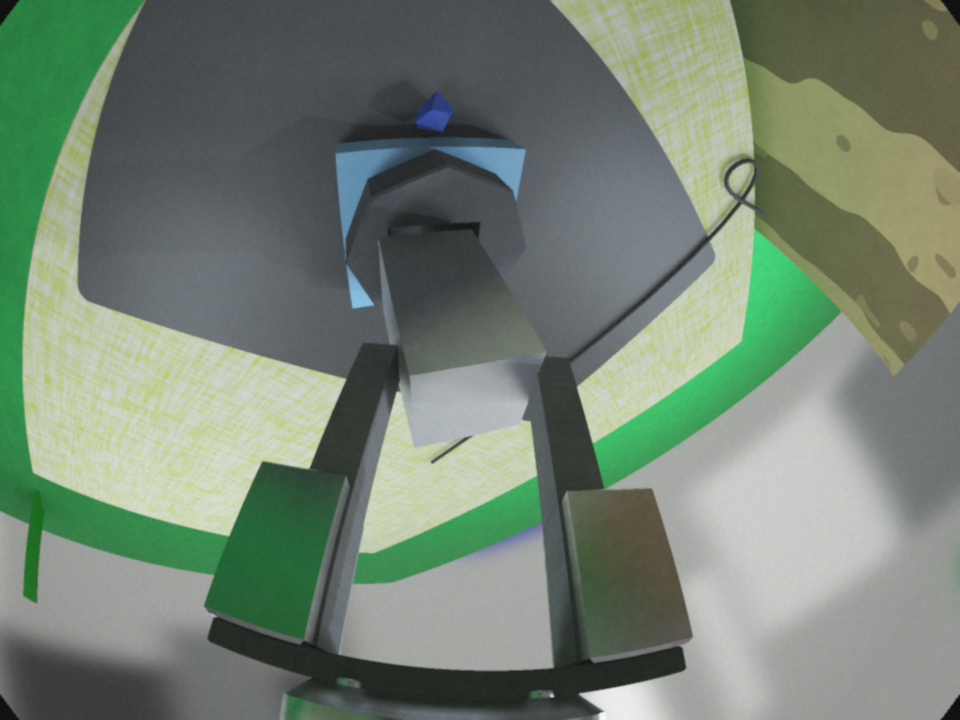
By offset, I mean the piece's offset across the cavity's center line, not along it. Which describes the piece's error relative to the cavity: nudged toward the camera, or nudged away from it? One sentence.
It's nudged toward the camera.
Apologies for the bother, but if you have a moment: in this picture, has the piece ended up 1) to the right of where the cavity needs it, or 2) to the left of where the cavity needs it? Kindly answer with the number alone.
2
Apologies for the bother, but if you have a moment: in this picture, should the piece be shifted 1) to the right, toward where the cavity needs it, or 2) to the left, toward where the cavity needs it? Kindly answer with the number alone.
1
